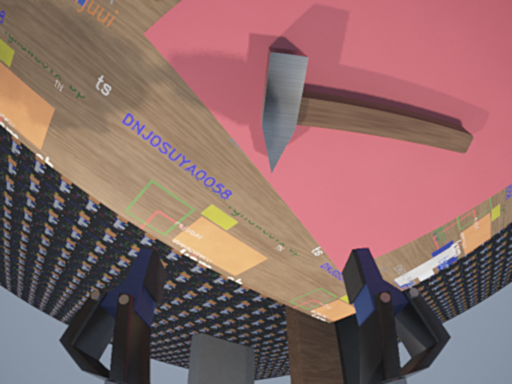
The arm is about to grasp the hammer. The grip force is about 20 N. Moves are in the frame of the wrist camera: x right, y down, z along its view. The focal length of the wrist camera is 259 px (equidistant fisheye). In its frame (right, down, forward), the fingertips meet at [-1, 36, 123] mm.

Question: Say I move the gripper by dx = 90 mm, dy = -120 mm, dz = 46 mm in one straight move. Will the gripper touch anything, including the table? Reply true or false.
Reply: true

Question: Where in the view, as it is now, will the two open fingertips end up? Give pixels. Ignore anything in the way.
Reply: [315, 74] and [422, 88]

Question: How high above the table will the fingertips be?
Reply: -11 mm

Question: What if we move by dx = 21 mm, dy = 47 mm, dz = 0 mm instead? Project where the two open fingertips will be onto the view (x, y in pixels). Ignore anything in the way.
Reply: [206, 343] and [371, 333]

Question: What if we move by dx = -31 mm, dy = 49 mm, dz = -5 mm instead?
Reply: [120, 338] and [285, 350]
